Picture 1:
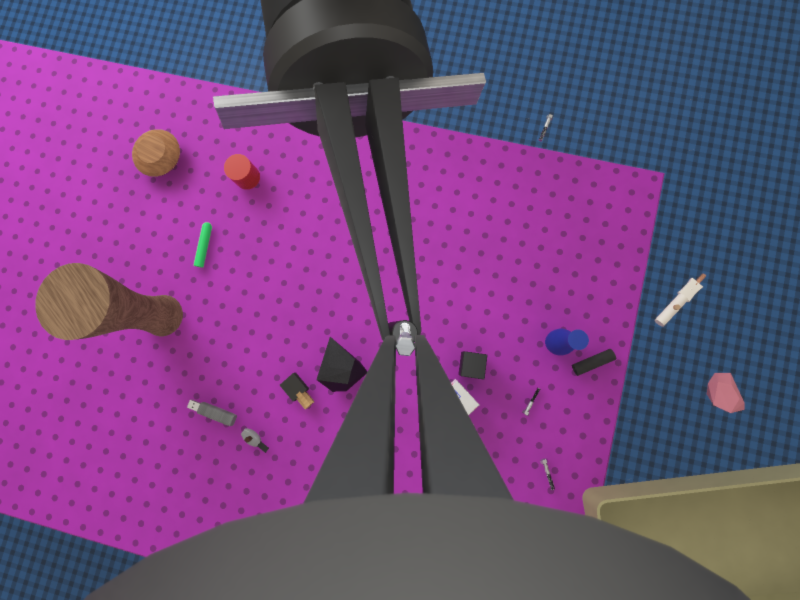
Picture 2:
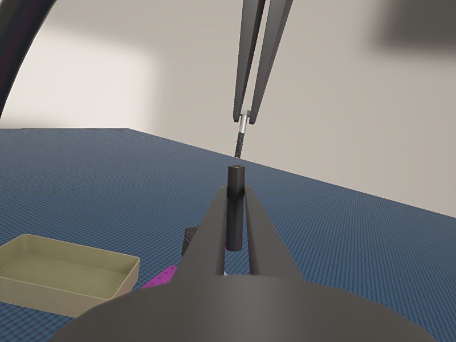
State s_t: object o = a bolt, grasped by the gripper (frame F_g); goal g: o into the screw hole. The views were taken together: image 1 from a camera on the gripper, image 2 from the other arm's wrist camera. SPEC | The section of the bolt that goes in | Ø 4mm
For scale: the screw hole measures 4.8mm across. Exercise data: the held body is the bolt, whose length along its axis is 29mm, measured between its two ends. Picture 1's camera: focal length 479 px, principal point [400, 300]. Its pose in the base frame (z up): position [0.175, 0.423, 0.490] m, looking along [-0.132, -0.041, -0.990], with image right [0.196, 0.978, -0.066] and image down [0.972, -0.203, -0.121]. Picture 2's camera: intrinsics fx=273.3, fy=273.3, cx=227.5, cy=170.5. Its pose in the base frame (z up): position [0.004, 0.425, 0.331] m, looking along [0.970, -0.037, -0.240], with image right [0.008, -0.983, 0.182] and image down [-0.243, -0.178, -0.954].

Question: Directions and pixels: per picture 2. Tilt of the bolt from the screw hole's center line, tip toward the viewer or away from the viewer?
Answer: Toward

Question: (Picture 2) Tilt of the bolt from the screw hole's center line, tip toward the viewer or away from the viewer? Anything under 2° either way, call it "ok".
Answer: Toward

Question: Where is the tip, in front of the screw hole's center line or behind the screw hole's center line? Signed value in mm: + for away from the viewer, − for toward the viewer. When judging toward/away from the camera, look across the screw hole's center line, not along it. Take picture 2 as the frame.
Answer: -2.3

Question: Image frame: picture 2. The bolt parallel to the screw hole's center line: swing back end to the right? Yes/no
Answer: No

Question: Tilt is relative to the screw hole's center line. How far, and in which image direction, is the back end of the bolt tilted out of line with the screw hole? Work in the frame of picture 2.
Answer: 8° to the right
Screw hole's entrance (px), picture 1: [405, 333]
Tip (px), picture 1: [404, 327]
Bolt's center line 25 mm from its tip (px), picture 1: [405, 343]
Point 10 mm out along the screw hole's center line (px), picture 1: [408, 333]
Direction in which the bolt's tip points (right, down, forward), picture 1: [0.01, -0.17, 0.99]
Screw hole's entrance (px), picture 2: [236, 165]
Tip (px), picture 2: [237, 158]
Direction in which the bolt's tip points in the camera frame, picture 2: [-0.18, 0.98, -0.05]
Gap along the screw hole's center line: 4.8 mm
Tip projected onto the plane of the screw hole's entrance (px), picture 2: [236, 166]
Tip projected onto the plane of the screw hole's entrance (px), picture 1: [403, 327]

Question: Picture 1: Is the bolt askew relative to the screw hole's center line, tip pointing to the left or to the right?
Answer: Right

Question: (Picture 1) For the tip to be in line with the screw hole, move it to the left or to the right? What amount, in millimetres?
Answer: Right, 0.6 mm
